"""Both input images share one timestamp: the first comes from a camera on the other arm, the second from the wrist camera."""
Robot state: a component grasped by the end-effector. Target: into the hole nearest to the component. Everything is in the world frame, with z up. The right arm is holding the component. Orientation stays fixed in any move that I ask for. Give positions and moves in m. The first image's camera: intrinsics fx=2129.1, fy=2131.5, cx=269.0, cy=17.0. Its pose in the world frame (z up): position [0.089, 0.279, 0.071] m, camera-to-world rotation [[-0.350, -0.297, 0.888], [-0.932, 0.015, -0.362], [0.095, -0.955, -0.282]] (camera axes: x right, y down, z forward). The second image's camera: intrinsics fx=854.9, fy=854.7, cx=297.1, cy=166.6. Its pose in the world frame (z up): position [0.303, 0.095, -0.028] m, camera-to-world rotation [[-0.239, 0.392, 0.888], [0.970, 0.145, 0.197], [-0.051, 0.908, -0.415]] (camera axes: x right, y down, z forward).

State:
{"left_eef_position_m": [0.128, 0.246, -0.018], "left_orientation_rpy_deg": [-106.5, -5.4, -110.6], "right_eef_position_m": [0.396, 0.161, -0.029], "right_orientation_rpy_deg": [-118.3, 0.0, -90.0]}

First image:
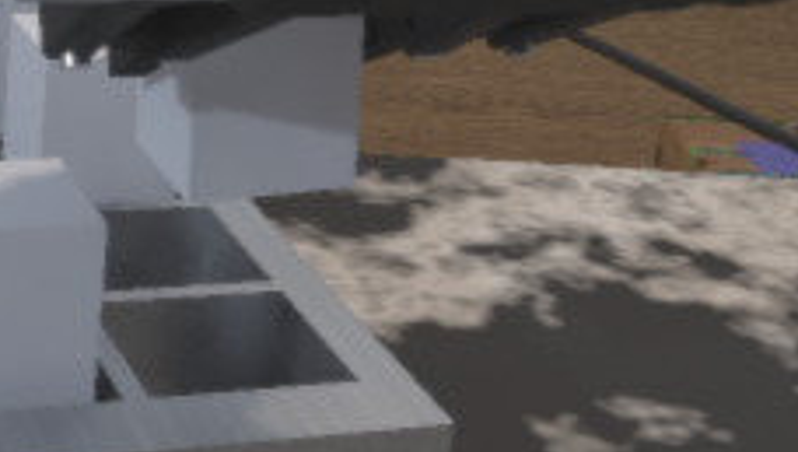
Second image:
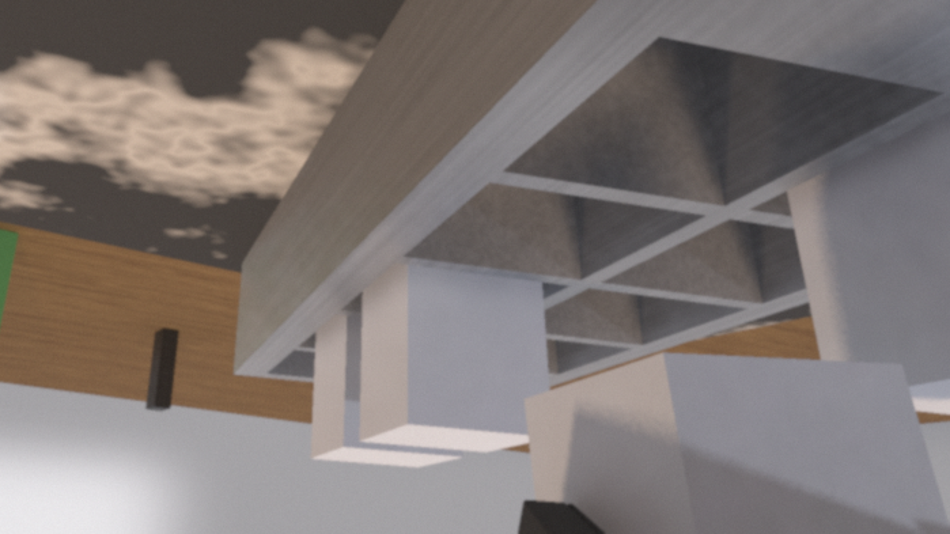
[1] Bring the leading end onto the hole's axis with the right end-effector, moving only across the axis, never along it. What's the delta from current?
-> [-0.004, 0.002, 0.000]
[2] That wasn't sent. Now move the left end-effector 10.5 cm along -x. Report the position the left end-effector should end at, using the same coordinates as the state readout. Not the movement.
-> [0.023, 0.246, -0.018]
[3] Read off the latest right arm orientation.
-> [-118.3, 0.0, -90.0]
